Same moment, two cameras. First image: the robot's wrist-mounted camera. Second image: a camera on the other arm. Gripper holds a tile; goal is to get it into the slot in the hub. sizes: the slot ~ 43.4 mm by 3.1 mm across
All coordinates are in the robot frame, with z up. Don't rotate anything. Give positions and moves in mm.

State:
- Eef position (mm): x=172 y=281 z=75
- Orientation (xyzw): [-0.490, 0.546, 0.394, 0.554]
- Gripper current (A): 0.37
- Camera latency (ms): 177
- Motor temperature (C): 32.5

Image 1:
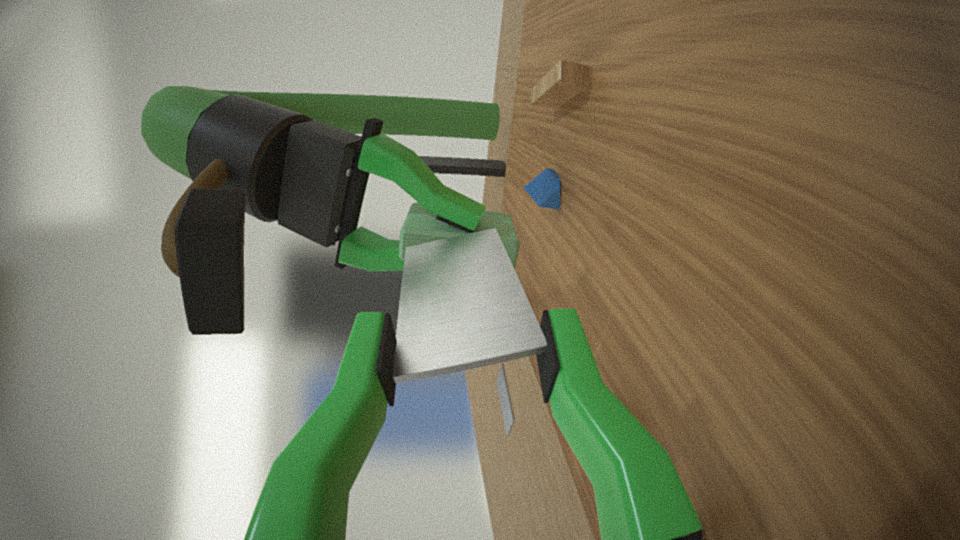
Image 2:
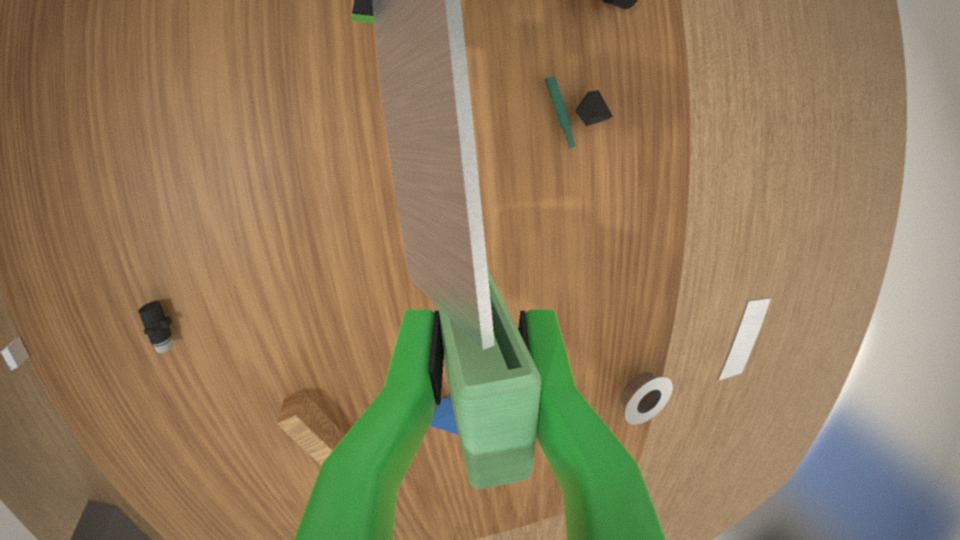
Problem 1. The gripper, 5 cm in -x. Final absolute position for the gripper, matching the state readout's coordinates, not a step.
x=122 y=281 z=75
